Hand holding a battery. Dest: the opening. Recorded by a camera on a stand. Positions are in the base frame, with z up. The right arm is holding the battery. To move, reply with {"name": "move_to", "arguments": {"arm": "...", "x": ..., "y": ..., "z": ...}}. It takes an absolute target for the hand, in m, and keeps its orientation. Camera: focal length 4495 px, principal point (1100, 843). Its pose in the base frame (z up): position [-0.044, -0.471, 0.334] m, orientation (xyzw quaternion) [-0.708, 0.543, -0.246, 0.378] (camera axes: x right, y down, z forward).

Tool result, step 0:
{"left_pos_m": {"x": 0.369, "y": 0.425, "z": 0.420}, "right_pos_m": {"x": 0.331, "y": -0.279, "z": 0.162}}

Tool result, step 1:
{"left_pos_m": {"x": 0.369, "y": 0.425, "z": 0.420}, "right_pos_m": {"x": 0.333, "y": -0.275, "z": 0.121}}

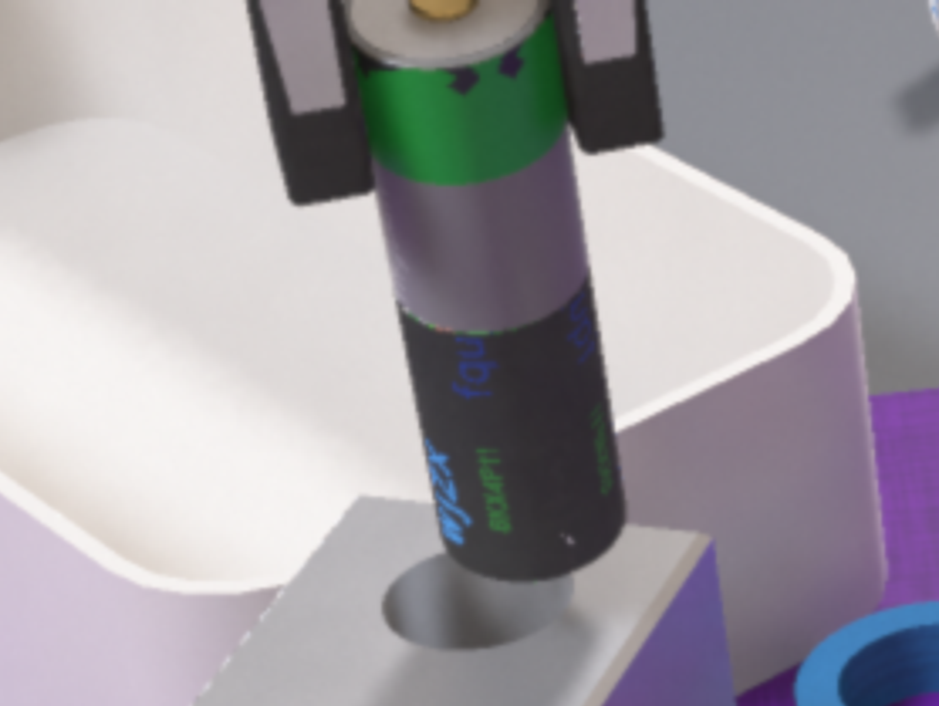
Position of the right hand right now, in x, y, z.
{"x": 0.333, "y": -0.275, "z": 0.121}
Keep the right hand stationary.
{"name": "move_to", "arguments": {"arm": "right", "x": 0.333, "y": -0.275, "z": 0.121}}
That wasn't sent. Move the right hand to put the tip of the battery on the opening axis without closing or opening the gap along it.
{"name": "move_to", "arguments": {"arm": "right", "x": 0.331, "y": -0.268, "z": 0.121}}
